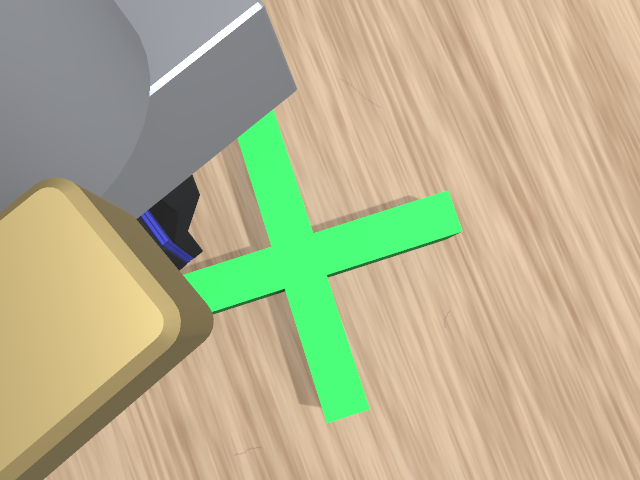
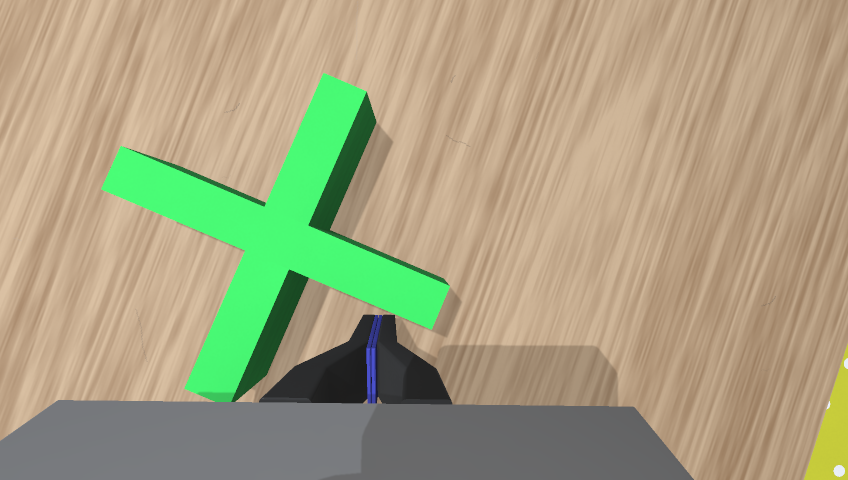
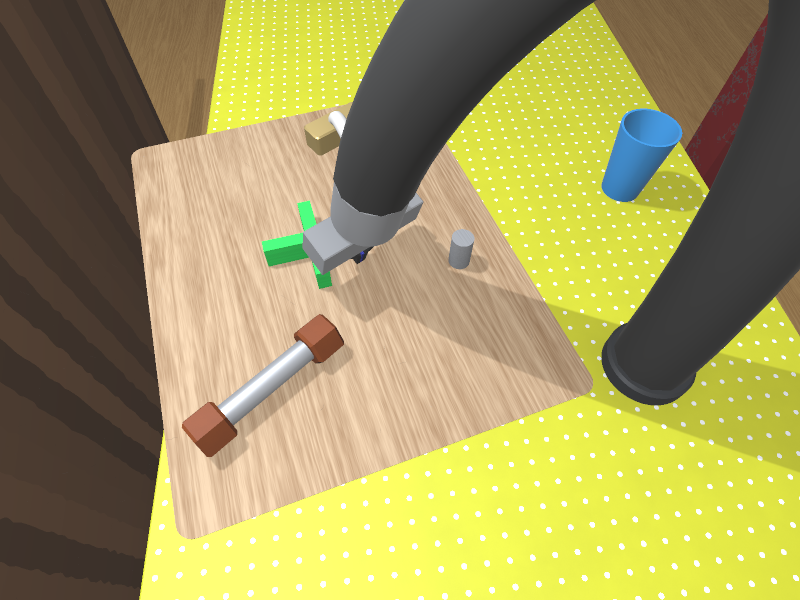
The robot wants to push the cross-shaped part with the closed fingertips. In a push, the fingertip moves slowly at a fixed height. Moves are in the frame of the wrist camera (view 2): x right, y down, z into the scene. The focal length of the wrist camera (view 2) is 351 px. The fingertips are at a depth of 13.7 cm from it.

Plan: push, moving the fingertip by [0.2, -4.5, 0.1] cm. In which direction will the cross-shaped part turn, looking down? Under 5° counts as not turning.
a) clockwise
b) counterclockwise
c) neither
b

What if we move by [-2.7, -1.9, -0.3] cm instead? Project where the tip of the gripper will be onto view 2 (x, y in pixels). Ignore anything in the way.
[308, 292]
